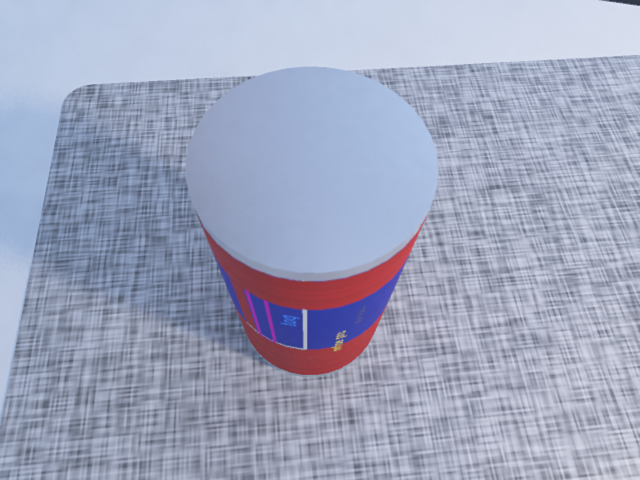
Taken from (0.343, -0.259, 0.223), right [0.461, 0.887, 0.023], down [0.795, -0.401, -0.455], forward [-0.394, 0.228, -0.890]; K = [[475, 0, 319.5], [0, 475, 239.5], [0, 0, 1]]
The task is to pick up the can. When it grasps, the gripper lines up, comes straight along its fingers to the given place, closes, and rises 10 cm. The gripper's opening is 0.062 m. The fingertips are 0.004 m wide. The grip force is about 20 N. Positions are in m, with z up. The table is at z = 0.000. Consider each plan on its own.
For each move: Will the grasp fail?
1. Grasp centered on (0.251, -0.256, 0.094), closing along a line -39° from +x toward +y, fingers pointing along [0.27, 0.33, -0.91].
Yes
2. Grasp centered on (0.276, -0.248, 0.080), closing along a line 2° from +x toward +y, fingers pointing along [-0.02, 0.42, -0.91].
Yes
